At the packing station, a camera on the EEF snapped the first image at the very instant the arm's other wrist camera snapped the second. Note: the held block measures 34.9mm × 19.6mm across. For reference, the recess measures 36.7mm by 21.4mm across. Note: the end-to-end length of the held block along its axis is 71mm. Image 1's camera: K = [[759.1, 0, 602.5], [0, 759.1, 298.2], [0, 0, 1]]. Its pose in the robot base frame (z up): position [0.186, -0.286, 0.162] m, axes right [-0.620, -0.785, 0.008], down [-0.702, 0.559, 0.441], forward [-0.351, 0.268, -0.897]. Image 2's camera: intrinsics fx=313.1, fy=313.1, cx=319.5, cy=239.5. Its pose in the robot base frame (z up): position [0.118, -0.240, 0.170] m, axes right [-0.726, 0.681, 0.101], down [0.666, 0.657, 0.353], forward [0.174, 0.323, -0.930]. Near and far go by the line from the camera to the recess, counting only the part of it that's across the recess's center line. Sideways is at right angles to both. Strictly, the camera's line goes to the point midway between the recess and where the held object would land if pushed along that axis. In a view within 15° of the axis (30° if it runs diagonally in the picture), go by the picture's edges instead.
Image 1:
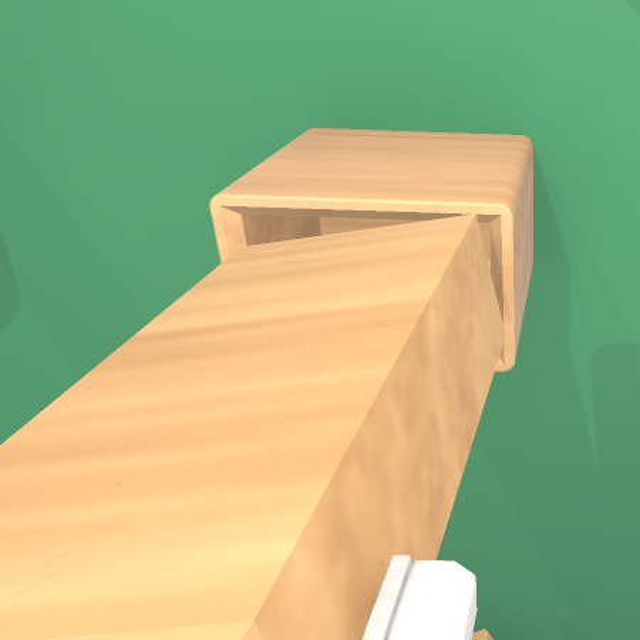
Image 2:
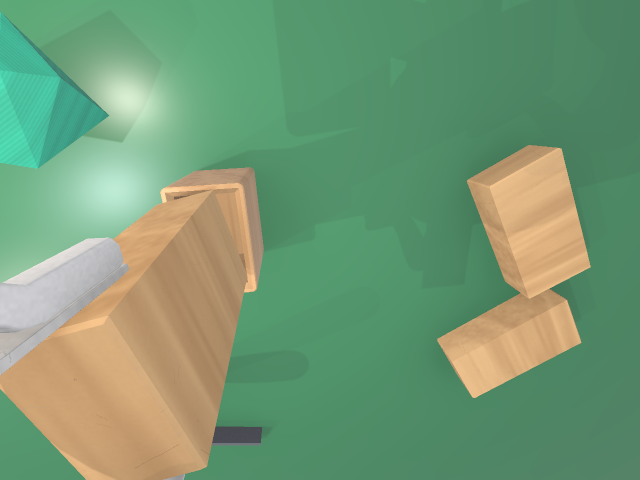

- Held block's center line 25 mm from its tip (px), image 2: [185, 276]
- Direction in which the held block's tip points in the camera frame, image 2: [-0.11, -0.39, 0.91]

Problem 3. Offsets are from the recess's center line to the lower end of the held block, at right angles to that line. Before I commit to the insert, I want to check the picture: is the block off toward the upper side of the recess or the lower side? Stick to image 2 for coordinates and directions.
It's off toward the upper side in the picture.
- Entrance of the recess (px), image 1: [369, 289]
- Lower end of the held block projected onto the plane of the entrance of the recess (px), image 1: [382, 282]
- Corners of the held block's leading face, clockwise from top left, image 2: [161, 205], [212, 191], [245, 273], [199, 286]

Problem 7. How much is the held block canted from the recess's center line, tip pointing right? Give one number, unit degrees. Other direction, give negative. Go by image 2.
0
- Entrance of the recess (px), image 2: [212, 244]
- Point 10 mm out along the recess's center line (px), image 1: [350, 319]
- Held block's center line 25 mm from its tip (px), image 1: [314, 380]

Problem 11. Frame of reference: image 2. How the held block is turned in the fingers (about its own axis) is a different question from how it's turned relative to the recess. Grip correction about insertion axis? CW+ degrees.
+11°

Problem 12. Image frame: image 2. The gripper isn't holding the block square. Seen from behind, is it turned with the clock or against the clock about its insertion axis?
It's turned against the clock.
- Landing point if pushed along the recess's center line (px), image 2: [207, 238]
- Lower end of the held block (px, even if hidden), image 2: [205, 241]
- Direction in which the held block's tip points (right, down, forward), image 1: [0.04, -0.44, 0.90]
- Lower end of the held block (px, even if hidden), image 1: [378, 290]
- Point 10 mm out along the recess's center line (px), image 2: [205, 254]

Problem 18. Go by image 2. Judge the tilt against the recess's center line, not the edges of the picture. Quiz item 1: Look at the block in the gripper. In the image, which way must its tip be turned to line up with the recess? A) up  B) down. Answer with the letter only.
B

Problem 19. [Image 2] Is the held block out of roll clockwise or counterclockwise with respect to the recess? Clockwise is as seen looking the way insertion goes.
Counterclockwise
